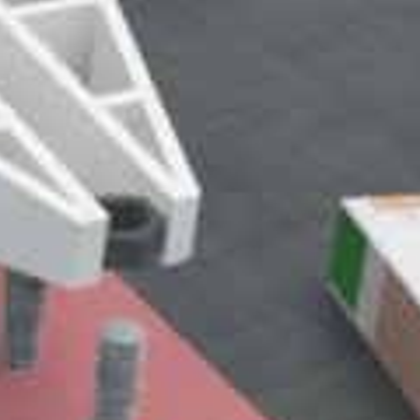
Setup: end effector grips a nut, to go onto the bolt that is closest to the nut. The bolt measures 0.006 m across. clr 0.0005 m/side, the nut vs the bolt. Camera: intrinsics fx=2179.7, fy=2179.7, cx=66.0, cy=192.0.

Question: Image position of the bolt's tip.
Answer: (123, 329)

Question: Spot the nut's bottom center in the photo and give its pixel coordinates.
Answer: (120, 249)

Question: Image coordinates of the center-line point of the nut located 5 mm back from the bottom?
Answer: (121, 217)

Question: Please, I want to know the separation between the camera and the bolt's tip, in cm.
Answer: 27.8 cm

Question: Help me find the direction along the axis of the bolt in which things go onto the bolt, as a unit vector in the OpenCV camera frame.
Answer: [-0.09, 0.88, 0.47]

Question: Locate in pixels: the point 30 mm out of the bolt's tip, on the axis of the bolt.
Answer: (148, 119)

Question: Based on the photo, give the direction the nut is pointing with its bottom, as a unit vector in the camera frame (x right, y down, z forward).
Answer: [-0.03, 0.83, 0.56]

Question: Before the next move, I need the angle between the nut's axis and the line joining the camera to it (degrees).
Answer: 55

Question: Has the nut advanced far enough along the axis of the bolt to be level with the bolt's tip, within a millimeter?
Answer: no

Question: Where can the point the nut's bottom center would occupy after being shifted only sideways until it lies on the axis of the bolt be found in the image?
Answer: (131, 258)

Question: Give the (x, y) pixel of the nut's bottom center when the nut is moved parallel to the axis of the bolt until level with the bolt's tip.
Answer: (111, 321)

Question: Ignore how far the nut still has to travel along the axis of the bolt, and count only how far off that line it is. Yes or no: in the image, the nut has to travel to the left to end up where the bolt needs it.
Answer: No

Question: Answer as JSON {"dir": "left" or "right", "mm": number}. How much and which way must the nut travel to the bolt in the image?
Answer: {"dir": "right", "mm": 1.6}

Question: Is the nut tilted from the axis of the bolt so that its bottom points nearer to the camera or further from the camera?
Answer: further

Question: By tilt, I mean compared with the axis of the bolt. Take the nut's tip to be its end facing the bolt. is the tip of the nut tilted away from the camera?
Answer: yes
